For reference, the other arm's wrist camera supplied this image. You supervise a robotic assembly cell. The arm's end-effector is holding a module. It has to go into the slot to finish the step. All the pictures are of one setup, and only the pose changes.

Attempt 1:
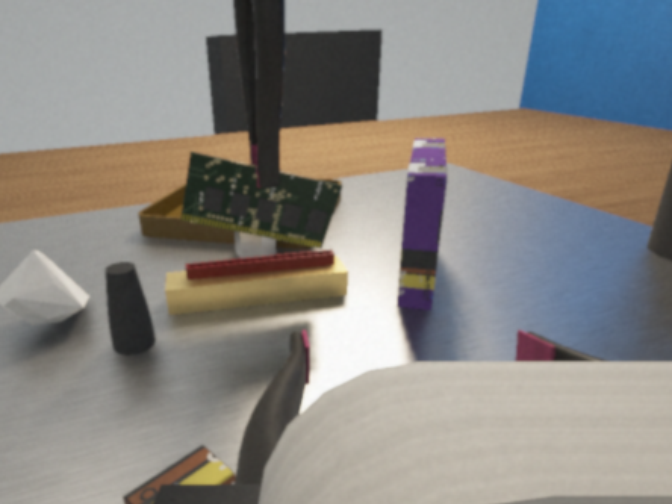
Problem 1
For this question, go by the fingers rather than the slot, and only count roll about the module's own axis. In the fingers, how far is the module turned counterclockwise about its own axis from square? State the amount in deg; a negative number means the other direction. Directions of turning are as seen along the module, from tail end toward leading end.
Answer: -19
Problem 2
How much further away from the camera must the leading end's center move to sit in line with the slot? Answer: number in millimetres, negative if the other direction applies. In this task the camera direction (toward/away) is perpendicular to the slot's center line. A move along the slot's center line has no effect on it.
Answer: 0.6
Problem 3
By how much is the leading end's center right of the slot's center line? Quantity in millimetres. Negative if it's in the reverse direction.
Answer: -4.0

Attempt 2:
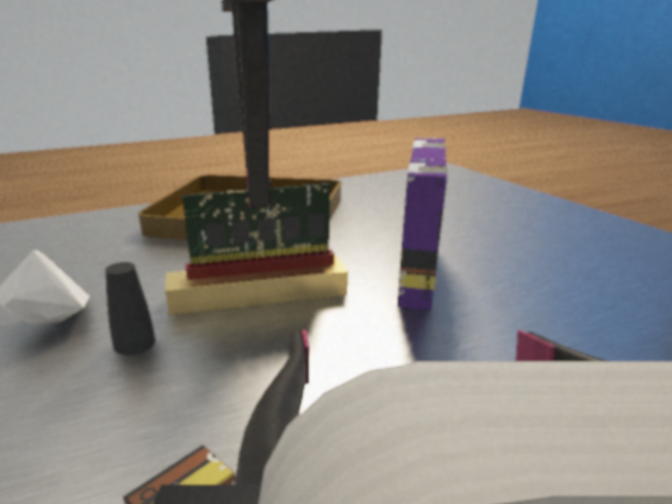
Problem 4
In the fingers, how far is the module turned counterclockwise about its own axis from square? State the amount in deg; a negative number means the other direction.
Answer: 0
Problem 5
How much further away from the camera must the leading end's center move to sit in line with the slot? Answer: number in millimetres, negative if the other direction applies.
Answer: 0.0
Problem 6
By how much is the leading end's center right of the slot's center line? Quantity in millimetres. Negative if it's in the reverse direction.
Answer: 0.0

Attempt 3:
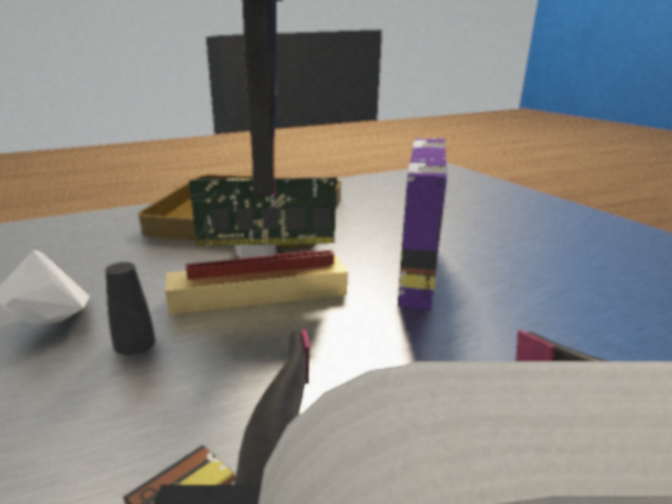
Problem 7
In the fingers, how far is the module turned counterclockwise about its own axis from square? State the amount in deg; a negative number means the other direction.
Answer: 2
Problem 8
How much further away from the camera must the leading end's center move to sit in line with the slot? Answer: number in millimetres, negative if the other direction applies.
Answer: -5.7
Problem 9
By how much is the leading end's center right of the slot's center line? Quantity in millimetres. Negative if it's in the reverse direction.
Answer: 2.9

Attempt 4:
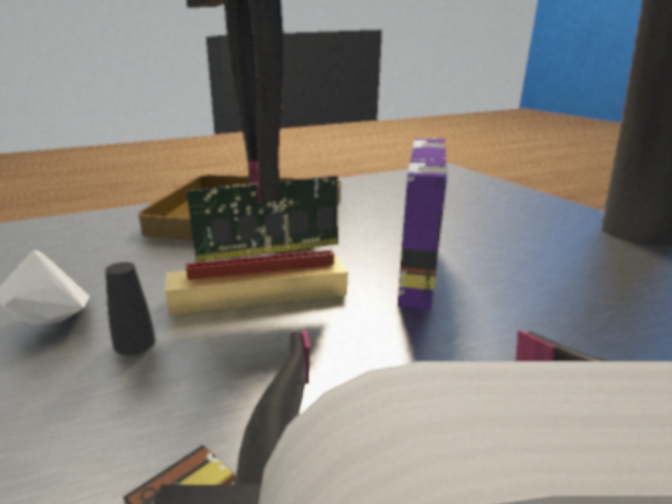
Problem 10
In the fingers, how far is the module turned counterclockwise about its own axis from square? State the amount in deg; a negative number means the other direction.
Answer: -20
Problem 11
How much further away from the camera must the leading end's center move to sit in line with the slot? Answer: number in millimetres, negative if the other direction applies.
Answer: 7.5
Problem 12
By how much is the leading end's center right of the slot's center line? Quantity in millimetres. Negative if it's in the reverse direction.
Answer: 4.3

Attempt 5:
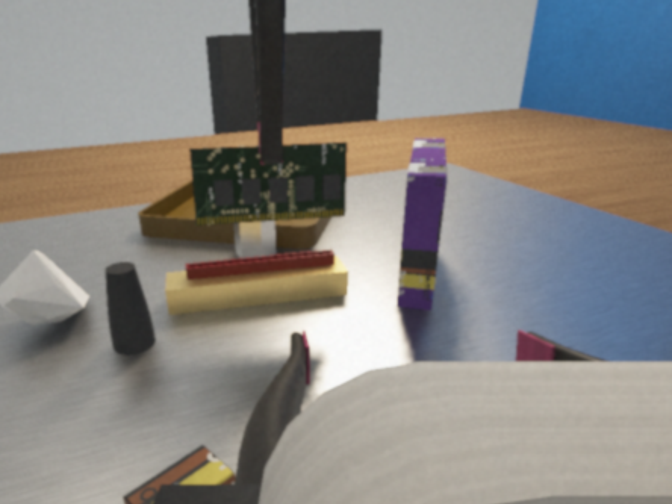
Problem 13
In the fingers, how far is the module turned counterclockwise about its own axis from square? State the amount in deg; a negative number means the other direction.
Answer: -2
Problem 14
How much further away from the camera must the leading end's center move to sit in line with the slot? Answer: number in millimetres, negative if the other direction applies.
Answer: 8.2
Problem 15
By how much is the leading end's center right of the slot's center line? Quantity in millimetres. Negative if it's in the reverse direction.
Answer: 6.9

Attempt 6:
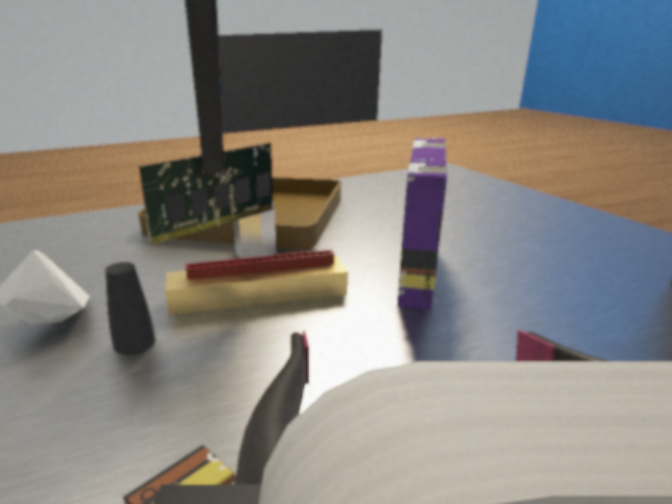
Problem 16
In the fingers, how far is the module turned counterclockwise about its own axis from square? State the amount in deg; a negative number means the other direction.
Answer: 31
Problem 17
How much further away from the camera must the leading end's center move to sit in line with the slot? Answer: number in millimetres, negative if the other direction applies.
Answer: 1.7
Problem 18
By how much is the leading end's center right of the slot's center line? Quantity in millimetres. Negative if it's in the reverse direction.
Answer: -23.0

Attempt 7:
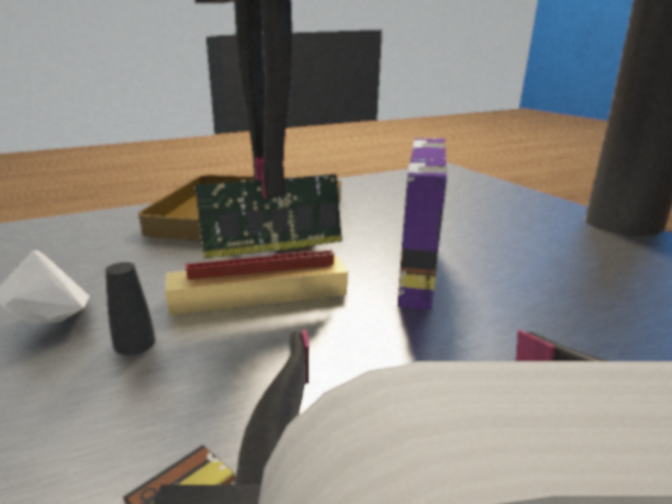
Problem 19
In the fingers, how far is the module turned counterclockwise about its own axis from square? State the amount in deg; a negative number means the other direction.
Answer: -16
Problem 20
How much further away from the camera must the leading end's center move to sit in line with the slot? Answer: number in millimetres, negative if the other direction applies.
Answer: 6.3
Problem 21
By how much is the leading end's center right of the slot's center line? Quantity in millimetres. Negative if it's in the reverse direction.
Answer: 8.4

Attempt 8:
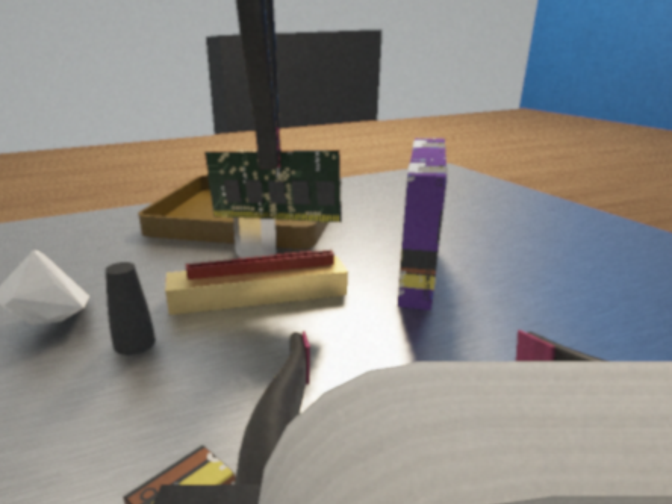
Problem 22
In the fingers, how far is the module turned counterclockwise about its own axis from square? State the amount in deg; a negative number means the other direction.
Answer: -14
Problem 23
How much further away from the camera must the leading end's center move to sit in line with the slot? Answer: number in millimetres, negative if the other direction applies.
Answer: -12.2
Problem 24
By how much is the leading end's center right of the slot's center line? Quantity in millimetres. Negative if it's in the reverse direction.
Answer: 8.8
